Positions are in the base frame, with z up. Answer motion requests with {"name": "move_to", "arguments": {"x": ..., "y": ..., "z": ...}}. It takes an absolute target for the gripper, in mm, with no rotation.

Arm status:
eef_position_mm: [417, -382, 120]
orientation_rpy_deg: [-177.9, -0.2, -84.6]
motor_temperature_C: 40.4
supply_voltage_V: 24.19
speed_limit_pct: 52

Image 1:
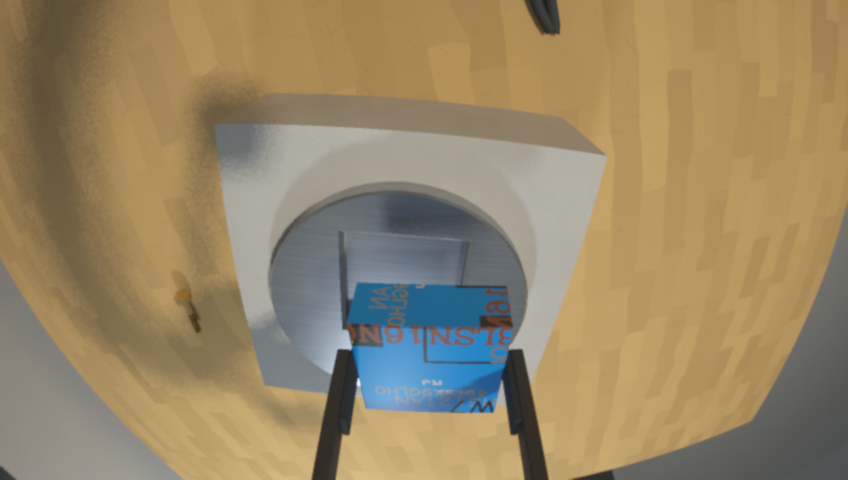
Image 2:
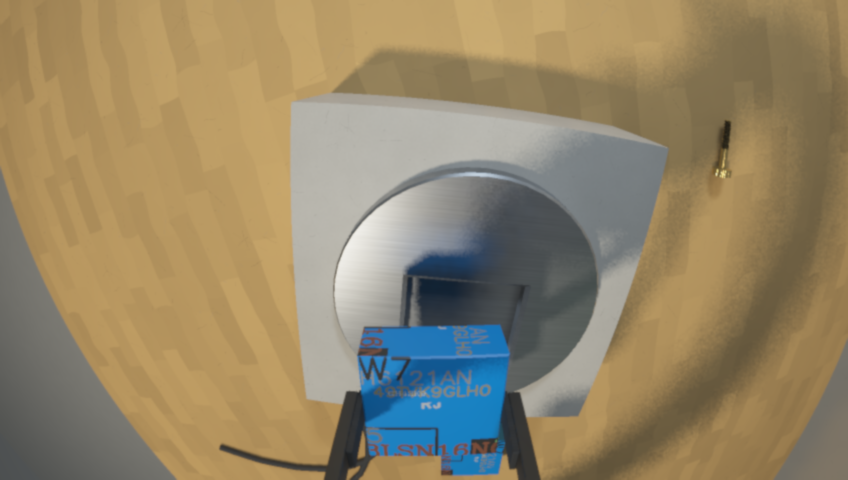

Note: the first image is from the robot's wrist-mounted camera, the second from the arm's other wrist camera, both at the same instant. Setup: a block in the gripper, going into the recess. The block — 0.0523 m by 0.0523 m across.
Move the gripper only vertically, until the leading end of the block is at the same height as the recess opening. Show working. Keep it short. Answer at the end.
Now at [417, -382, 120]
Move by [0, 0, -30]
x: 417 + 0 = 417
y: -382 + 0 = -382
z: 120 - 30 = 90
Answer: {"name": "move_to", "arguments": {"x": 417, "y": -382, "z": 90}}
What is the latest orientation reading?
[-177.9, -0.2, -84.6]
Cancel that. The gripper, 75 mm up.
{"name": "move_to", "arguments": {"x": 417, "y": -382, "z": 195}}
